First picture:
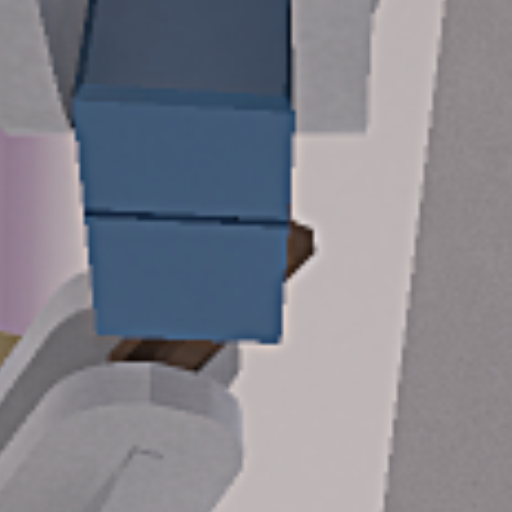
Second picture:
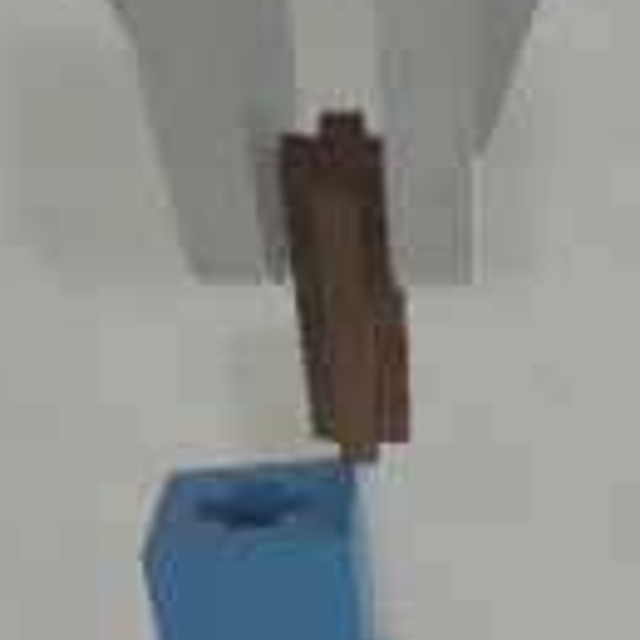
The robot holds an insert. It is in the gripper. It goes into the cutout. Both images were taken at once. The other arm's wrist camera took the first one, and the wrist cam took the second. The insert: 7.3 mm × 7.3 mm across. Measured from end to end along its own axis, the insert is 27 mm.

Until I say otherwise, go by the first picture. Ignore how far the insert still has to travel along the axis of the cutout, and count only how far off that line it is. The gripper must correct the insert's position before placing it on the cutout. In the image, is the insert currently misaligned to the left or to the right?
To the right
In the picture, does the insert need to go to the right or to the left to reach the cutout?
It needs to go to the left.
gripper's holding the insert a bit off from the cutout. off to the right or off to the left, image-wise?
to the right
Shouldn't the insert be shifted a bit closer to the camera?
Yes
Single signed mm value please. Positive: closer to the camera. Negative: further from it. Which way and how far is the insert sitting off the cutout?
-7.9
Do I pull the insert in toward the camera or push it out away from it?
Pull it in toward the camera, 7.9 mm.
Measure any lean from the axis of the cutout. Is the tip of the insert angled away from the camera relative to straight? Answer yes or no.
no
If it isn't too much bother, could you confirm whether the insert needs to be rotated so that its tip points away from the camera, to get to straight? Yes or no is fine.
Yes
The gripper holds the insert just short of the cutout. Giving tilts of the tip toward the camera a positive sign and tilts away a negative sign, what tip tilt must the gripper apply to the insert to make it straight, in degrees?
-4°
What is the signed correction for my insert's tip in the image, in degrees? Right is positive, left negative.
-30°
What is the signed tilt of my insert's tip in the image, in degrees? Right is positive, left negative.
30°
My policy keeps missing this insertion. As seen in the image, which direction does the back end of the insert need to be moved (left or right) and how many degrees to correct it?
Right, 30 degrees
